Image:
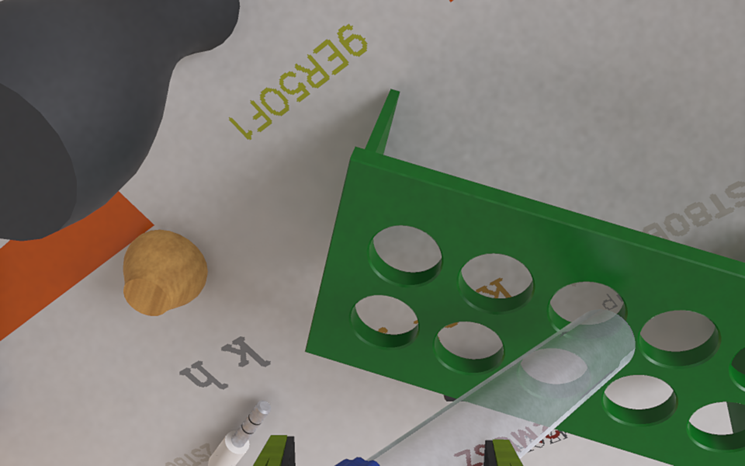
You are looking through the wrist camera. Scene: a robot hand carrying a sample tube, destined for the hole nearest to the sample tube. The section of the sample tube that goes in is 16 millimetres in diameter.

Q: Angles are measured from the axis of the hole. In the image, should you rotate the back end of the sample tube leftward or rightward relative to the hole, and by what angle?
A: Rightward, 22°

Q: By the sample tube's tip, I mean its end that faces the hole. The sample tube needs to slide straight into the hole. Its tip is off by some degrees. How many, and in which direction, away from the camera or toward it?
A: 24 degrees, away from the camera.

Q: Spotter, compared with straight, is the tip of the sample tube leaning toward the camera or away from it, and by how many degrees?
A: Away from the camera, 24°

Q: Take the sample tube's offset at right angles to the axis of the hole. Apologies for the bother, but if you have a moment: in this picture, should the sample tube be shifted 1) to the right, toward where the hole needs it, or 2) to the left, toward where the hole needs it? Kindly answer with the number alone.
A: 2
